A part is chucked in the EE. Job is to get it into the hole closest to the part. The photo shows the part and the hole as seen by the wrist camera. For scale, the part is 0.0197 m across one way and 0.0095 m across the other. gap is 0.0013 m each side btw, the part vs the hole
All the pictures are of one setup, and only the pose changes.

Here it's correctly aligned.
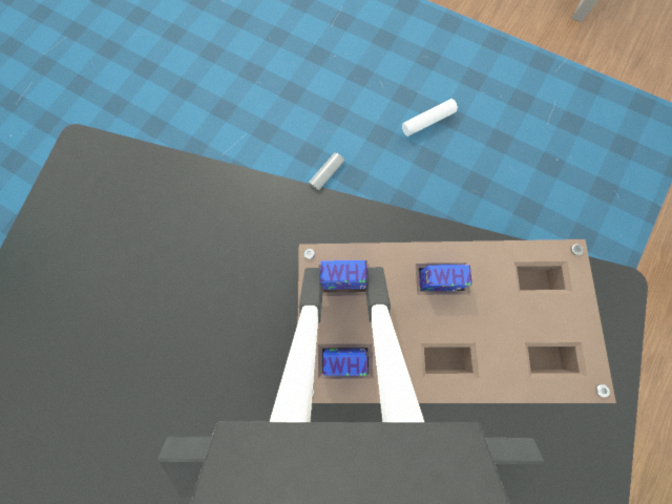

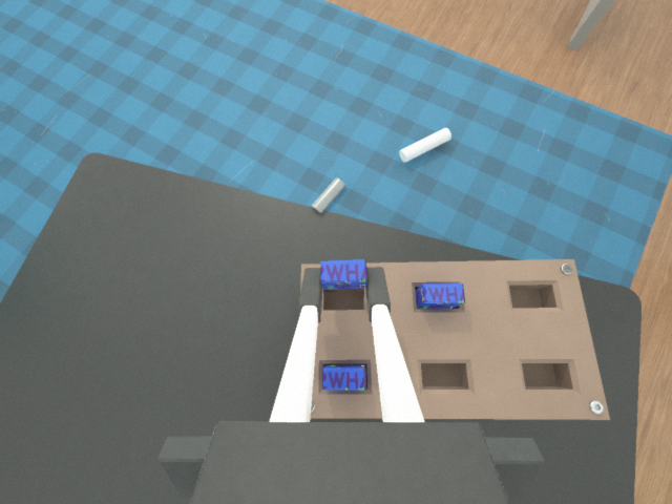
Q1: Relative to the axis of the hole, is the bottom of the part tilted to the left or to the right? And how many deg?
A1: left, 1 deg

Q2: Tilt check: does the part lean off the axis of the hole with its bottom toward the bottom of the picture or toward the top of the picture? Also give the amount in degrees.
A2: up, 4 deg

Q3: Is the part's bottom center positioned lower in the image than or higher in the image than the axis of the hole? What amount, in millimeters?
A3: higher, 8 mm
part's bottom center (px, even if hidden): (343, 279)
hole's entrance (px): (343, 298)

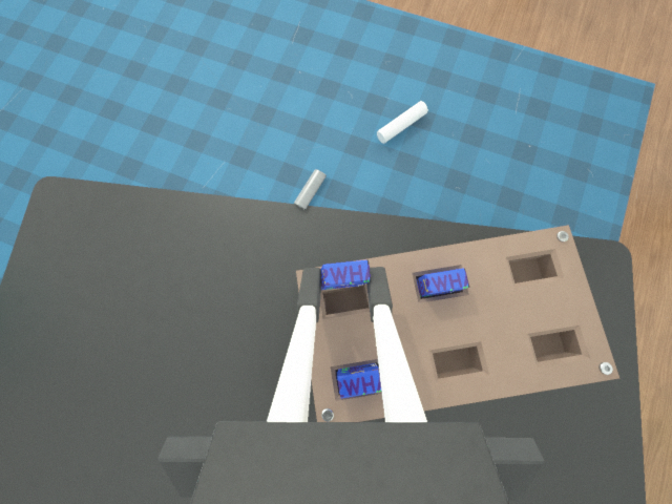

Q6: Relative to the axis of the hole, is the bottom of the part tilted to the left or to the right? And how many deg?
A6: left, 8 deg

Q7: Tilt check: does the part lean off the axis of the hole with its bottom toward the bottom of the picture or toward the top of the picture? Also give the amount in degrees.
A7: up, 2 deg

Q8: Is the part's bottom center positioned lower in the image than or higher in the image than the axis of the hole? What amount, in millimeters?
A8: higher, 10 mm
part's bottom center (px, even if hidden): (339, 278)
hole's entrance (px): (345, 299)

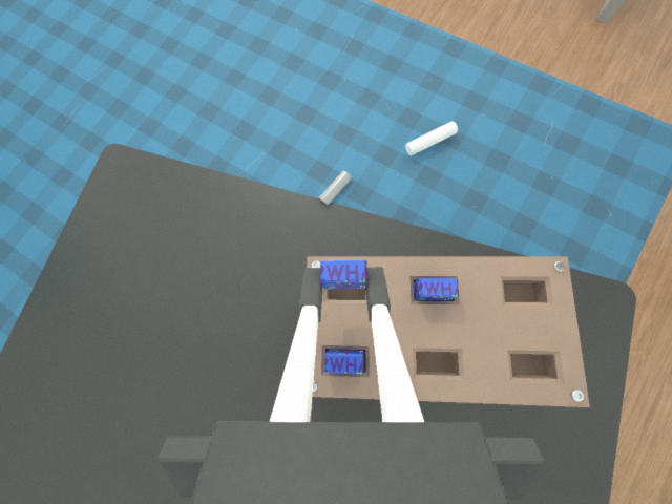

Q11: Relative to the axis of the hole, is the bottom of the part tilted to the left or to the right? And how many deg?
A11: left, 3 deg

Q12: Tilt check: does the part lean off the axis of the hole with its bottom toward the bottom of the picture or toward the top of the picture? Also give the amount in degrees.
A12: 0 deg

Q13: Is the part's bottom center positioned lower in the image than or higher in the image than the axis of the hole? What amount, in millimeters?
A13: higher, 2 mm
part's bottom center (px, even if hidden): (344, 279)
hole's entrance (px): (346, 289)

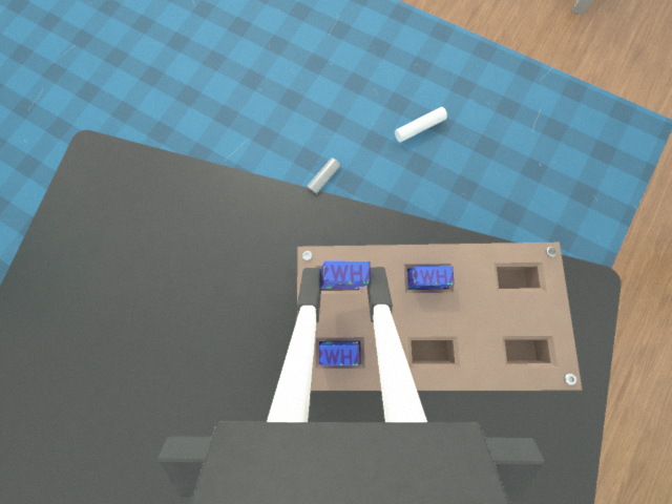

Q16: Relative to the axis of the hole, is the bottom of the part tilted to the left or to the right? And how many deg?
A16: left, 8 deg

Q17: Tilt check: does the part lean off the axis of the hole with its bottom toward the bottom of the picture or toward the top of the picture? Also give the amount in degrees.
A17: 0 deg

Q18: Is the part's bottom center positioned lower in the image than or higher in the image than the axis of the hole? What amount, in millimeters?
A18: lower, 2 mm
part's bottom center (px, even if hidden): (339, 279)
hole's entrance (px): (338, 279)

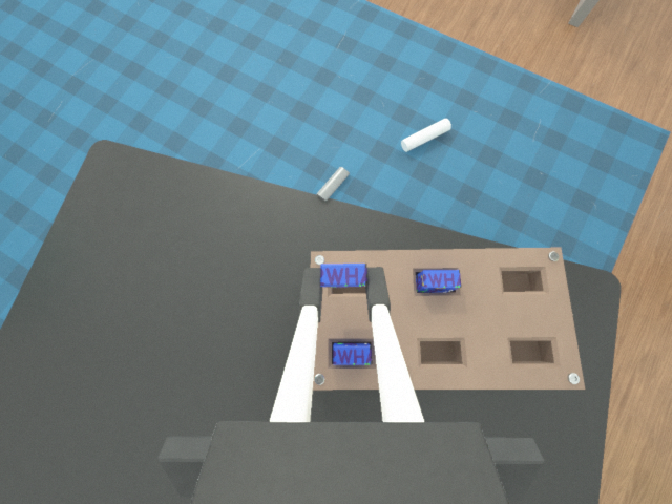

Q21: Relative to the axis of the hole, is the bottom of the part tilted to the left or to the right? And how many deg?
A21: 0 deg

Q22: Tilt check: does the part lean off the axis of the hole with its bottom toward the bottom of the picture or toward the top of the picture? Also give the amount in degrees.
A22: up, 6 deg

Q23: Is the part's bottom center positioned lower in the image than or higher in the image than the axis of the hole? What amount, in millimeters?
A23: 0 mm
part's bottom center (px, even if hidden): (344, 277)
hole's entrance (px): (350, 282)

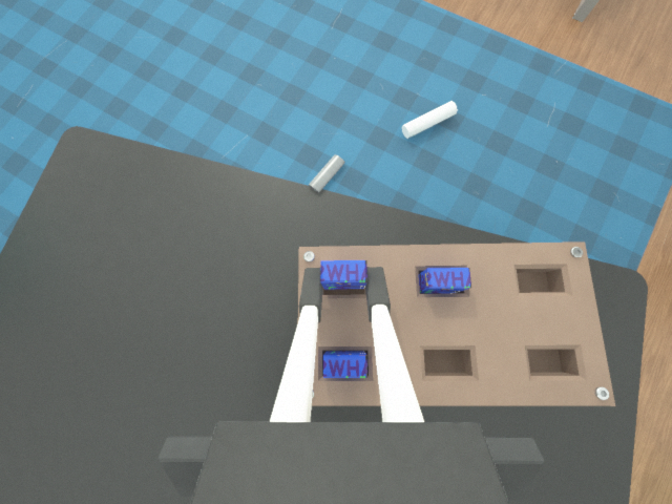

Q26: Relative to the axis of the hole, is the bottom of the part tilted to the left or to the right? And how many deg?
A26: 0 deg

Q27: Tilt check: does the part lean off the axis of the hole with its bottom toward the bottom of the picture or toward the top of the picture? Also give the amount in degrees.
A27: 0 deg

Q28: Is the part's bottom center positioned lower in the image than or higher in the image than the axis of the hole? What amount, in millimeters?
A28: higher, 1 mm
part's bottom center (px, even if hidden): (344, 279)
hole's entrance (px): (343, 282)

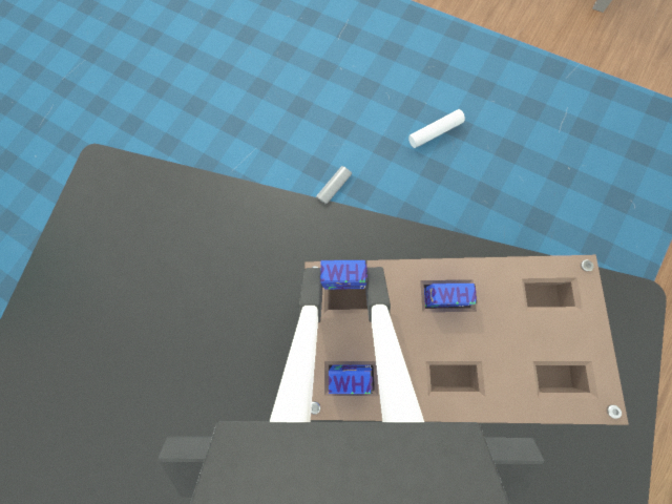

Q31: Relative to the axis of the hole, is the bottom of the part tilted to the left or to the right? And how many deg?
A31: left, 3 deg

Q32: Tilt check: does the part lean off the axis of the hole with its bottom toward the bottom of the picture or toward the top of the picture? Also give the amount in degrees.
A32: 0 deg

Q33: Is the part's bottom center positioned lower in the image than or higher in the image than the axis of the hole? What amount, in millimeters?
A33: higher, 8 mm
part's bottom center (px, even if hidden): (344, 279)
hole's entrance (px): (349, 297)
